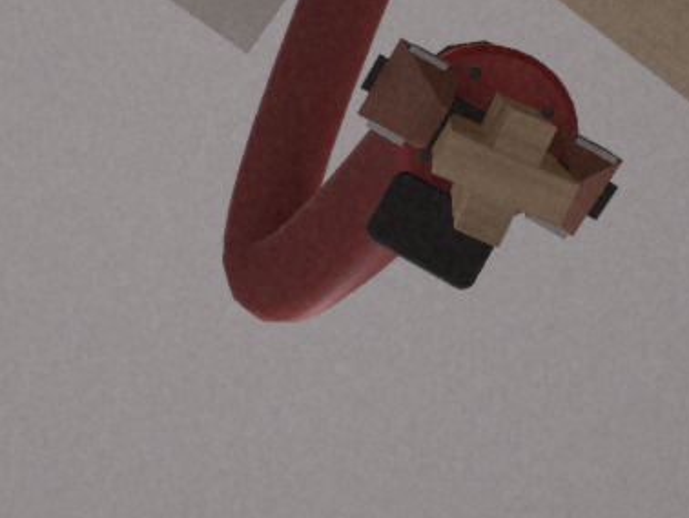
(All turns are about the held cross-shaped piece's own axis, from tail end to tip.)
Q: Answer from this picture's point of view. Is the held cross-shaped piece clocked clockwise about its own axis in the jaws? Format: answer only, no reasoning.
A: no

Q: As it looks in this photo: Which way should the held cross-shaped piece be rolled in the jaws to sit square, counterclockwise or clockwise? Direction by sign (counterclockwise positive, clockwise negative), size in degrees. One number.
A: -6

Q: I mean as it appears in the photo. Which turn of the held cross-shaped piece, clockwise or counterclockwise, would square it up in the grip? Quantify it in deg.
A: clockwise, 6 degrees

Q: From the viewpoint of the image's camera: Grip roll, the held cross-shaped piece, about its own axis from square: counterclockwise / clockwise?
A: counterclockwise

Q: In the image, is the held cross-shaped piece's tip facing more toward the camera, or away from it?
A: toward
